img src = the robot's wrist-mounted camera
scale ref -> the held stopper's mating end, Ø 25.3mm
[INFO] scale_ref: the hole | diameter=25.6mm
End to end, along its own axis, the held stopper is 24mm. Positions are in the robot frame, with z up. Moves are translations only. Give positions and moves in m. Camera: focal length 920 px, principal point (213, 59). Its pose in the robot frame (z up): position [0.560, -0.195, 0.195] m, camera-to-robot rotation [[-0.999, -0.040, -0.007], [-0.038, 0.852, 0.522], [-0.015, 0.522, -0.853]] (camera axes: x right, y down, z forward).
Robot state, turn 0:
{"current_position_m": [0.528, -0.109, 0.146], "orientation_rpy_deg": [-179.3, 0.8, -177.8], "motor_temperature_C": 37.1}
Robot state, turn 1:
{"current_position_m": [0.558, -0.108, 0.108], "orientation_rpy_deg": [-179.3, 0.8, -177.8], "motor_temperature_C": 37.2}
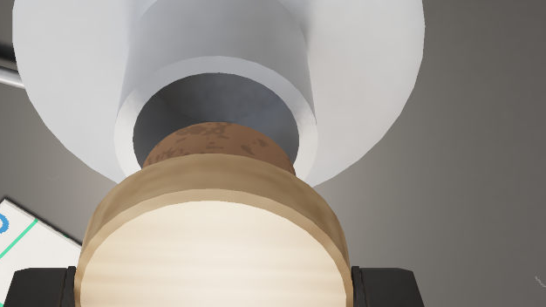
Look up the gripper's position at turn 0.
[0.528, -0.109, 0.146]
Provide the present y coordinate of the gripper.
-0.108 m
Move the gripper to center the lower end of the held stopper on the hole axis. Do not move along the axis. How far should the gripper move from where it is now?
[0.001, -0.003, 0.000]
